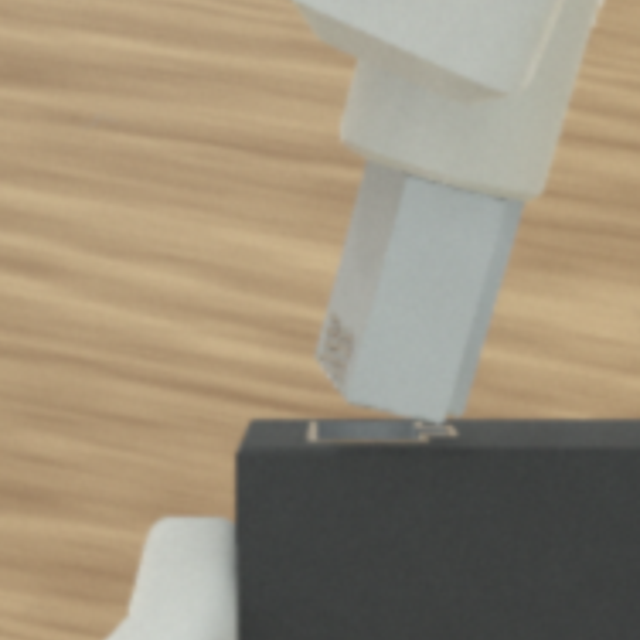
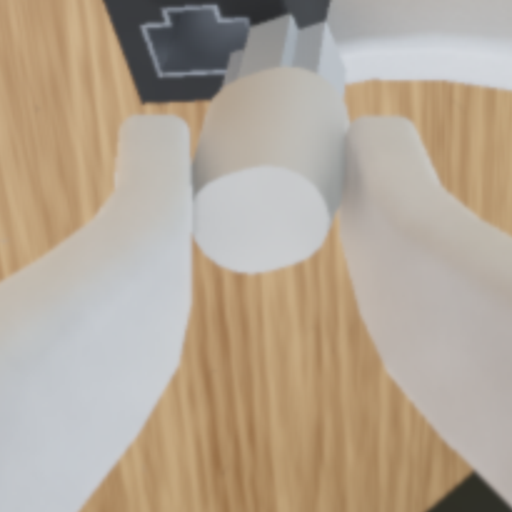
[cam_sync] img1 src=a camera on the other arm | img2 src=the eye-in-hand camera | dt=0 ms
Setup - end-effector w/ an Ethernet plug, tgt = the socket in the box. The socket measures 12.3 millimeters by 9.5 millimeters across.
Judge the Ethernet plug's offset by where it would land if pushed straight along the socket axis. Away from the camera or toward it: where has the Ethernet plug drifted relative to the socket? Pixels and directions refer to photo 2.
Toward it
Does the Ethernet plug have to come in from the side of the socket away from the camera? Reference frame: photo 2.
No
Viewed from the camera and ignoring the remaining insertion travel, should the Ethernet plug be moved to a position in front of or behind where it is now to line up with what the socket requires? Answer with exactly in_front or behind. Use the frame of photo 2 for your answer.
behind
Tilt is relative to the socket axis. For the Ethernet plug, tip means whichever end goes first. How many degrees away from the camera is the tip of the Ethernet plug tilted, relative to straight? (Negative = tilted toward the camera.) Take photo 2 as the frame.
17°
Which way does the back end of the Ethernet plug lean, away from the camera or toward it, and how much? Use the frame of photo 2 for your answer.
Toward the camera, 17 degrees.
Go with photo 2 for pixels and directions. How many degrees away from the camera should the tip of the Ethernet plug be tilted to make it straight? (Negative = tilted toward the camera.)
-17°
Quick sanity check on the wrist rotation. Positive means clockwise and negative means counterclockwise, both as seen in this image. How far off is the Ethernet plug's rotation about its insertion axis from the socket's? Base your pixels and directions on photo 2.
-12°
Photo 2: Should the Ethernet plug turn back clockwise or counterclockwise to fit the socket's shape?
clockwise
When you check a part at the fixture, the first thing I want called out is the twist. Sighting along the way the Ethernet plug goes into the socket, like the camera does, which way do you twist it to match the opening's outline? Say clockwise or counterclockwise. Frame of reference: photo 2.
clockwise
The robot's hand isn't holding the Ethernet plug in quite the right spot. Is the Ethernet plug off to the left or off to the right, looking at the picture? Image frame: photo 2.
It's off to the right.
